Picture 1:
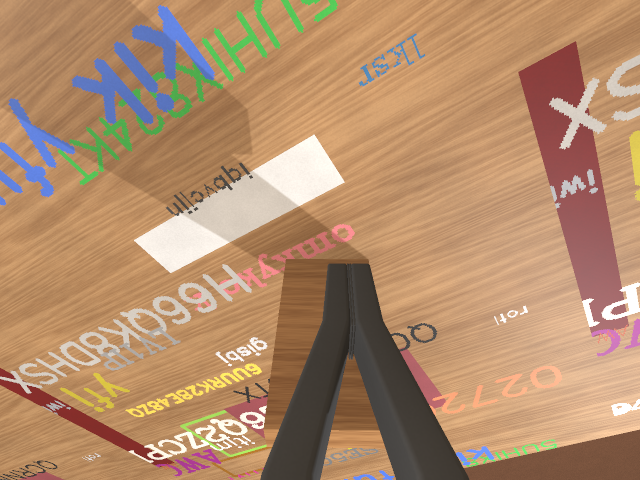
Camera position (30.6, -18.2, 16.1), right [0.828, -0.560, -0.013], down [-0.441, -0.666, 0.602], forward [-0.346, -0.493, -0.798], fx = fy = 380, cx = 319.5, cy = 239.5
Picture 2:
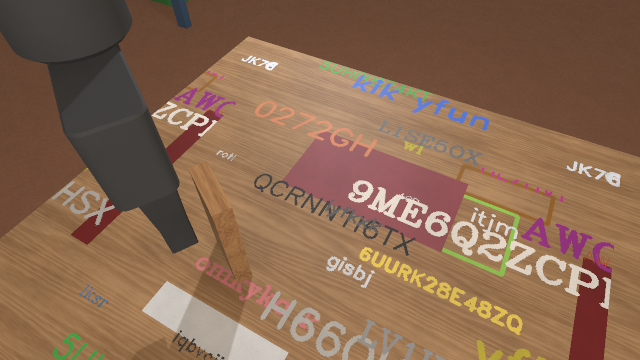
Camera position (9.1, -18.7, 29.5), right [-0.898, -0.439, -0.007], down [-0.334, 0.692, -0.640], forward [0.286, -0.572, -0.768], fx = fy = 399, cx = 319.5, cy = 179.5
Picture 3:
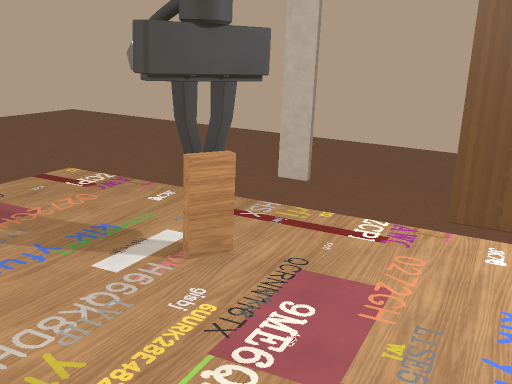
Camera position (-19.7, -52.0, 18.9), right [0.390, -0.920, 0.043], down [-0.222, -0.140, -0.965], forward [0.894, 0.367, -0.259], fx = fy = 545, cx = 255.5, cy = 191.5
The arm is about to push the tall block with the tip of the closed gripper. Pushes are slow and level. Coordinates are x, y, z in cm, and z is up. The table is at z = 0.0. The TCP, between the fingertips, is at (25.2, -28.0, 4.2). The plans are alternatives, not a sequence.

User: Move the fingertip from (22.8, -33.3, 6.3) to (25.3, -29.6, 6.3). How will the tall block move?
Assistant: It starts to tip over.

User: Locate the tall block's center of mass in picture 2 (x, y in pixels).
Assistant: (223, 226)

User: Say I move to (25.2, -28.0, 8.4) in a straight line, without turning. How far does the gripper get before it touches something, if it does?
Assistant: All the way
